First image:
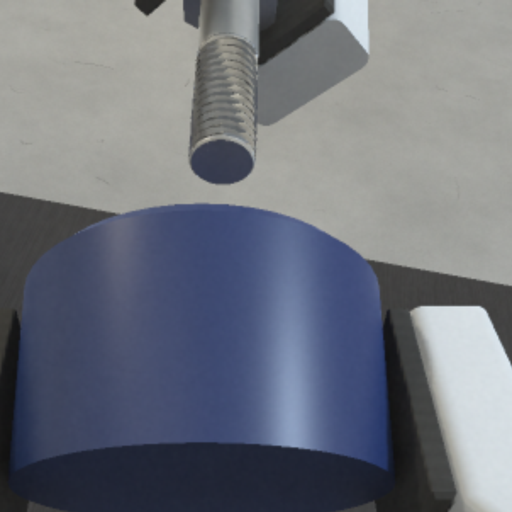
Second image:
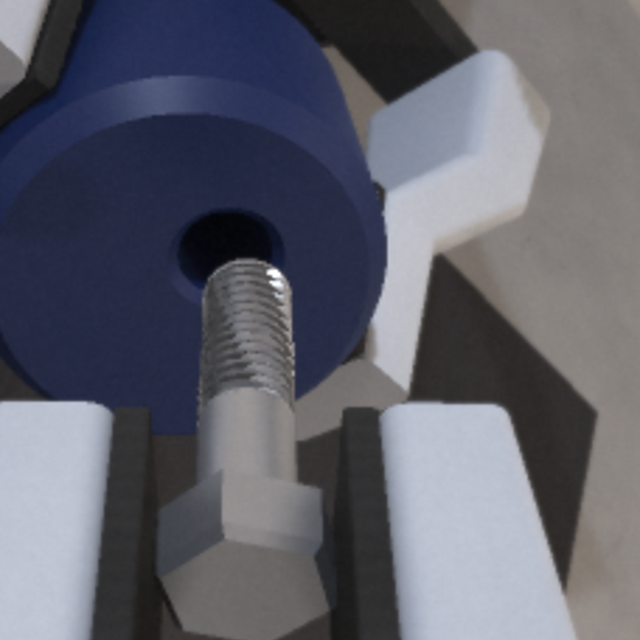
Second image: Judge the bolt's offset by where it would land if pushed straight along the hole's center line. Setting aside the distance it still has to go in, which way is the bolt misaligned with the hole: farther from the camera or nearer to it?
Nearer
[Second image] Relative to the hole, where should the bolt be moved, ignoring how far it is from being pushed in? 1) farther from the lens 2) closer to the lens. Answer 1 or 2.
1
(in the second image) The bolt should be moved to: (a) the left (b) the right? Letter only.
a
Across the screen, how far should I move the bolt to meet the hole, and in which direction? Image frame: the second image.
1 mm to the left
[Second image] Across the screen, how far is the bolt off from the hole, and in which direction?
1 mm to the right
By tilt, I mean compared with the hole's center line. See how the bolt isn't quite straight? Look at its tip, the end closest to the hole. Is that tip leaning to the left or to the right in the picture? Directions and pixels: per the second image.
Right
